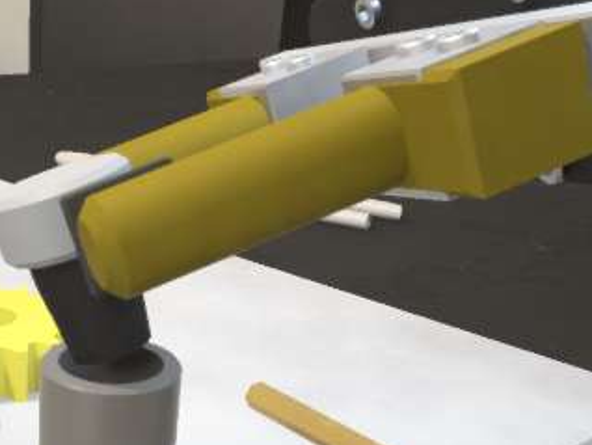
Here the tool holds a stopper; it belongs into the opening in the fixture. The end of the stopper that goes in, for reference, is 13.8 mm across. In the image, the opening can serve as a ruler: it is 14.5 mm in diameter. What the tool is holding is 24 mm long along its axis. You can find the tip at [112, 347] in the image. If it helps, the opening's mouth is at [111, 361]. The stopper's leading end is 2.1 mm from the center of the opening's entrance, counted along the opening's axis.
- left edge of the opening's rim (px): [58, 359]
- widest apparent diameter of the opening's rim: 106 px
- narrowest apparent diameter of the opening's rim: 42 px
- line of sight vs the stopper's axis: 73.2°
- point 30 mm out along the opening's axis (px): [121, 138]
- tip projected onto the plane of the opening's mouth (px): [111, 361]
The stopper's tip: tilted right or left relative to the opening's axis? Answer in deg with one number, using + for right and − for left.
20.8
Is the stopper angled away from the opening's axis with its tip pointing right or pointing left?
right
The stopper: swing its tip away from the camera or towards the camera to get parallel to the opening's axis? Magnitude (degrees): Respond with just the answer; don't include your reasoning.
4.7° away
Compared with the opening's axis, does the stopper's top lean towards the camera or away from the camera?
away
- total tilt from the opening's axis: 21.3°
